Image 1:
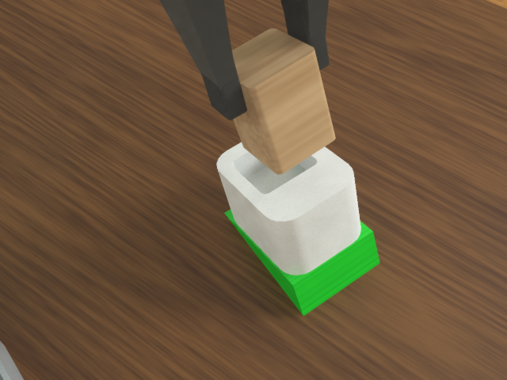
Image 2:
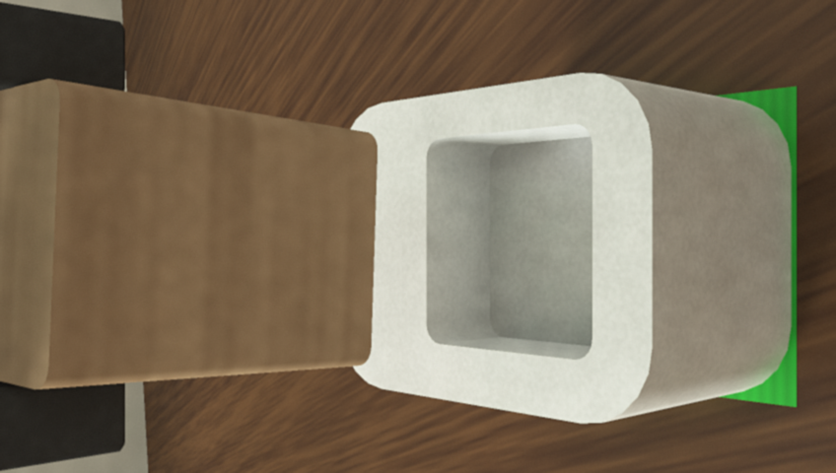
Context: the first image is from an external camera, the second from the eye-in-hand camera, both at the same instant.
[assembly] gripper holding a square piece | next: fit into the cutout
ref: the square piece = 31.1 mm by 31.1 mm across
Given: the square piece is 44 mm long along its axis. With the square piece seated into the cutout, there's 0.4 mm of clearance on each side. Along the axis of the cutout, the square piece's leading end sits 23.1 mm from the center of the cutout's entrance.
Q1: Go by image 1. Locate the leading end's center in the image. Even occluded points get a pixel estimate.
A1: (288, 141)

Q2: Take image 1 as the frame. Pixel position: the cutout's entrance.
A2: (273, 162)

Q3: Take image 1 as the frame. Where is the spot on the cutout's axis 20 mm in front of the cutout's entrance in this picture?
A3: (265, 130)

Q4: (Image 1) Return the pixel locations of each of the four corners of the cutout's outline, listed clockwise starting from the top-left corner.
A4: (229, 163), (281, 132), (319, 161), (264, 195)

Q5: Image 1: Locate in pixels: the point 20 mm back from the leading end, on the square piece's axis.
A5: (276, 105)

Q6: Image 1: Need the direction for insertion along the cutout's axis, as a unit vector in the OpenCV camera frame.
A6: [0.21, 0.71, 0.68]

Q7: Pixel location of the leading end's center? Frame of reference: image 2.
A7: (298, 247)

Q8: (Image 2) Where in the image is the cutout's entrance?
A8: (502, 241)

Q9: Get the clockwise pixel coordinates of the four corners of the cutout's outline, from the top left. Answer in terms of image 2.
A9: (426, 139), (592, 122), (592, 361), (426, 342)

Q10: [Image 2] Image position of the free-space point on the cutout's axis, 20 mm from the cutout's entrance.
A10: (400, 242)

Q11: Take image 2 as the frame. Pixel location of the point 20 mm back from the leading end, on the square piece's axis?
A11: (175, 242)

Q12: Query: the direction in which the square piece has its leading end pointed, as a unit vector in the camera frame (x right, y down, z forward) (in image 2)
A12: [0.69, 0.04, 0.72]

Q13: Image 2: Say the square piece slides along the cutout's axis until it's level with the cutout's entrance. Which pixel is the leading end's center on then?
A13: (417, 246)

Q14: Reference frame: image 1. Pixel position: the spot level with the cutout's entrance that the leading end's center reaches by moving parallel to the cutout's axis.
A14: (296, 180)

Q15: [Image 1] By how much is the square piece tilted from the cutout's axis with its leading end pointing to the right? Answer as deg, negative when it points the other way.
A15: 4

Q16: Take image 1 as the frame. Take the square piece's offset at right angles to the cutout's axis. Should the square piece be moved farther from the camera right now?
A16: Yes

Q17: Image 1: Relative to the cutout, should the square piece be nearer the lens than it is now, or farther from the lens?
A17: Farther

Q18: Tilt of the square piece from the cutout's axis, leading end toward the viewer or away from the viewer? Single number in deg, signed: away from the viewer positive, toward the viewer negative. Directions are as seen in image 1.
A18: -2

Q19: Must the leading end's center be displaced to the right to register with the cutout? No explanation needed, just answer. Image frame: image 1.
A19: No

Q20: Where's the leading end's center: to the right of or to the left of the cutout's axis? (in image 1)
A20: Right

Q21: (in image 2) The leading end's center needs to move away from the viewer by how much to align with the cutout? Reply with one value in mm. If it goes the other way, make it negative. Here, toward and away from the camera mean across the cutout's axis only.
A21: -18

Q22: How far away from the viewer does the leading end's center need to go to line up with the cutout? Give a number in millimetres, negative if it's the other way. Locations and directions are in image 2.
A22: -18
